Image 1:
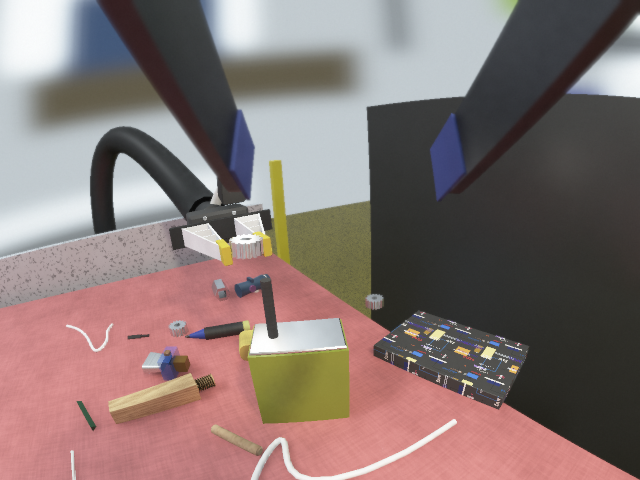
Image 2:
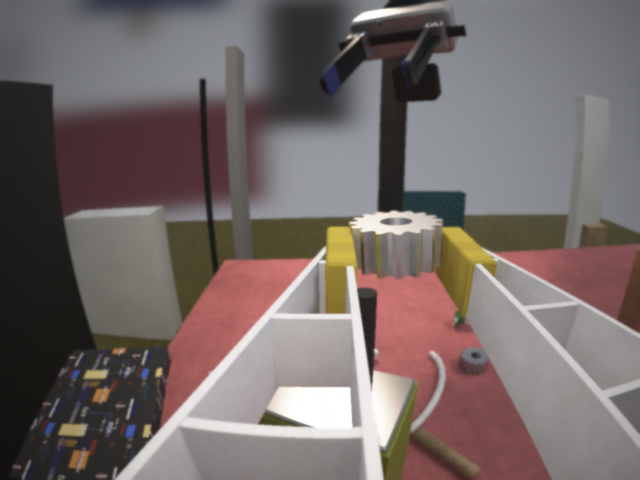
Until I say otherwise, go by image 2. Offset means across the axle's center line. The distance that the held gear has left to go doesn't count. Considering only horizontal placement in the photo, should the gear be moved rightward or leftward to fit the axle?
It should be moved leftward.

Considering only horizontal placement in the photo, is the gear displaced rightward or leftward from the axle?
It's displaced rightward.

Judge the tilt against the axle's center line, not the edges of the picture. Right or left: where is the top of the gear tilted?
left

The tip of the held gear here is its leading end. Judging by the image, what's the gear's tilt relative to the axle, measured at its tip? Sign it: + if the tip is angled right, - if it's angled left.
3°

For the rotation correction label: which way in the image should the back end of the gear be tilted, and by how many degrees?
Right, 3°

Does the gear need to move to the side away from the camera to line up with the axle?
Yes

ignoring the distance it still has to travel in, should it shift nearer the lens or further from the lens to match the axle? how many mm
further from the lens, 16.7 mm
